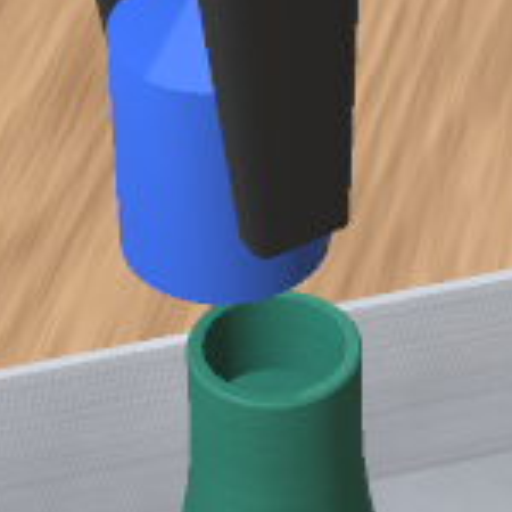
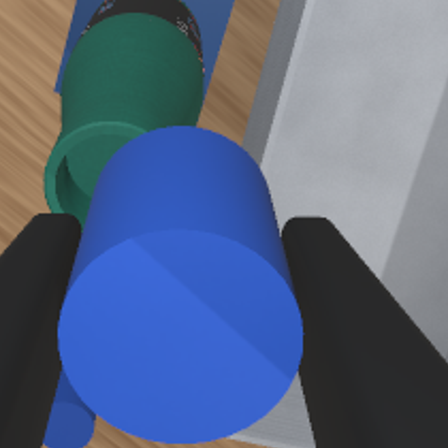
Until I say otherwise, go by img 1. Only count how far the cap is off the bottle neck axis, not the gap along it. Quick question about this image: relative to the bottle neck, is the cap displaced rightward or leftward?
It's displaced leftward.
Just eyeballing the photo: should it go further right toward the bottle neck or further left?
It should go further right.
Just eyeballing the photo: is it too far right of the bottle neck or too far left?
It's too far left.
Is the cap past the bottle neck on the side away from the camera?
Yes
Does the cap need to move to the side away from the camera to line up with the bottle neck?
No
